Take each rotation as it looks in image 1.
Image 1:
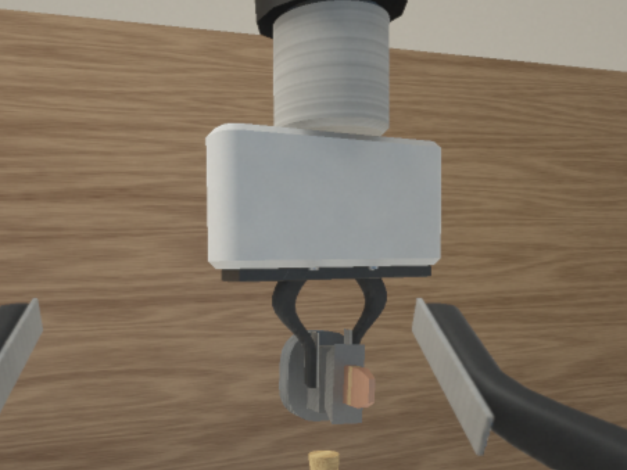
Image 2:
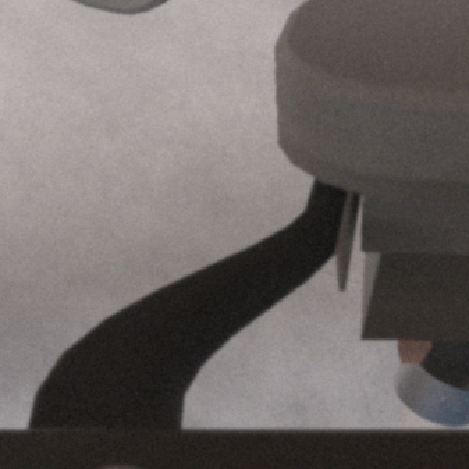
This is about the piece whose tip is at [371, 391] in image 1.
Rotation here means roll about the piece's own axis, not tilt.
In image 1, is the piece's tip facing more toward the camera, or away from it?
toward
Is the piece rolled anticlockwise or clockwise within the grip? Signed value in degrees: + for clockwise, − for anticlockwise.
4
